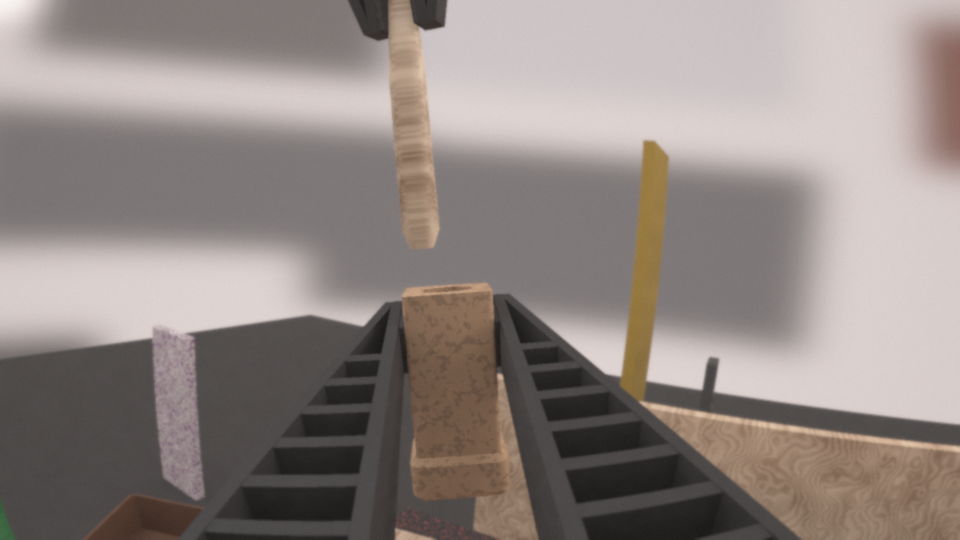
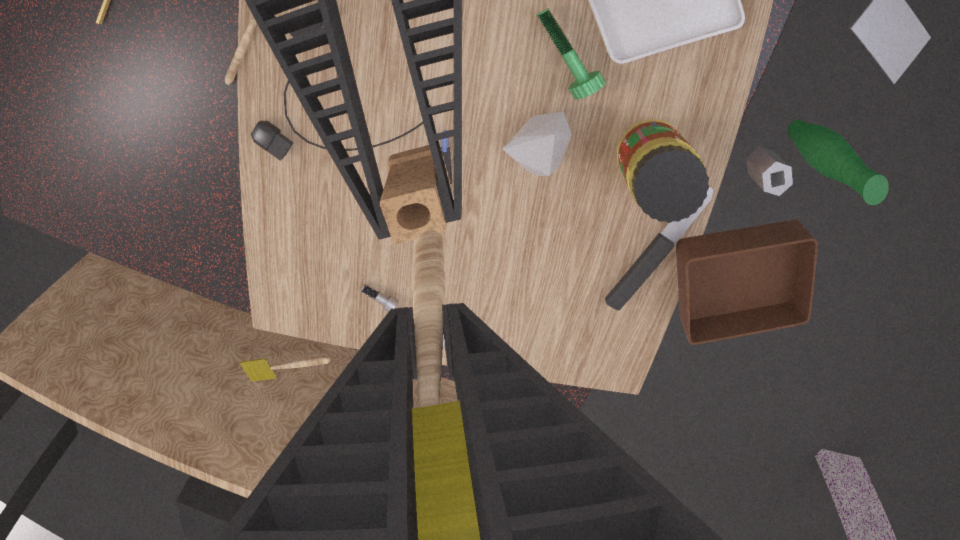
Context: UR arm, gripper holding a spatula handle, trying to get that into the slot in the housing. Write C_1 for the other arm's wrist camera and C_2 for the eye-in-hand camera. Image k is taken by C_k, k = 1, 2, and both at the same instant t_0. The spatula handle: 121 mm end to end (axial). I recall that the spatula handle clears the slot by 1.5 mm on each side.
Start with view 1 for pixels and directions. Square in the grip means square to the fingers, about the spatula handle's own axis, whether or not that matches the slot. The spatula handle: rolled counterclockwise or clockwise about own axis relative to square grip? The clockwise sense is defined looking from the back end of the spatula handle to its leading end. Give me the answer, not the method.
Counterclockwise

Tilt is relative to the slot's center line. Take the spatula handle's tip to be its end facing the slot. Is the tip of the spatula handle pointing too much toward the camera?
No

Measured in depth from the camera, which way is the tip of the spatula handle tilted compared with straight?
Away from the camera

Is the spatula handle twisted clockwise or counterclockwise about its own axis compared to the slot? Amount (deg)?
3° clockwise

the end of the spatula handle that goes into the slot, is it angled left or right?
right

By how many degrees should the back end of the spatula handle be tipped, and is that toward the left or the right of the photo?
2°, toward the right.

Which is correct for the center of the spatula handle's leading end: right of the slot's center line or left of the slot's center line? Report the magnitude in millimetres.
4.8 mm left

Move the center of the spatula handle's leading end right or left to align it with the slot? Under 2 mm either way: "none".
Right

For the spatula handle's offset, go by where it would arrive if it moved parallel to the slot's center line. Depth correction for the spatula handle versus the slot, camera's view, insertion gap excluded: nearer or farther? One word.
nearer

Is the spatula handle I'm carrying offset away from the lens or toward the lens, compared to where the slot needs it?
It's offset away from the lens.

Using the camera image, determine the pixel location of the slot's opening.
(446, 289)

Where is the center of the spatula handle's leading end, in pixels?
(422, 248)

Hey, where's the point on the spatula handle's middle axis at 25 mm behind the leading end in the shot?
(412, 138)

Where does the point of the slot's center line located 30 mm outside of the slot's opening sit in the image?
(437, 153)

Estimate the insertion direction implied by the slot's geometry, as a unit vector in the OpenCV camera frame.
[0.06, 0.99, 0.09]

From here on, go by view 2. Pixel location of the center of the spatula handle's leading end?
(430, 235)

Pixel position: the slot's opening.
(413, 216)

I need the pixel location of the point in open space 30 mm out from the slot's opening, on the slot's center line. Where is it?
(408, 260)

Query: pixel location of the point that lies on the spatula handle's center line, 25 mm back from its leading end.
(429, 272)

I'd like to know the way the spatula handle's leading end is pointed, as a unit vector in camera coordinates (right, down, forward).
[-0.06, -0.47, 0.88]

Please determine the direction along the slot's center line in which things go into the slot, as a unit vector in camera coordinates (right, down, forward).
[-0.04, -0.50, 0.86]

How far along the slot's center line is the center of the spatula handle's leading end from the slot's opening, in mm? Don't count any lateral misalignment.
9.3 mm

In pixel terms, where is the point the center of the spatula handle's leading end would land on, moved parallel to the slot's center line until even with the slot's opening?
(430, 223)

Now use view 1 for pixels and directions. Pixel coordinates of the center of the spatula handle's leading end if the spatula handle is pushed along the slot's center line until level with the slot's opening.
(425, 288)

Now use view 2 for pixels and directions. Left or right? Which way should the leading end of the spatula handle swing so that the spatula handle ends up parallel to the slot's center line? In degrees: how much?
1° right
